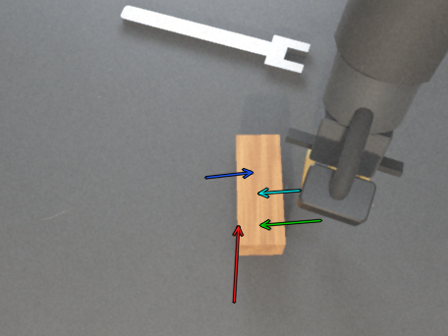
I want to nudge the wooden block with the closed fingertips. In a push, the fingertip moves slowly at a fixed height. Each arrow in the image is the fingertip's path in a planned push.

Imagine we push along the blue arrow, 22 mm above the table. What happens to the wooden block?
It slides, and turns clockwise by about 35° (seen from above).
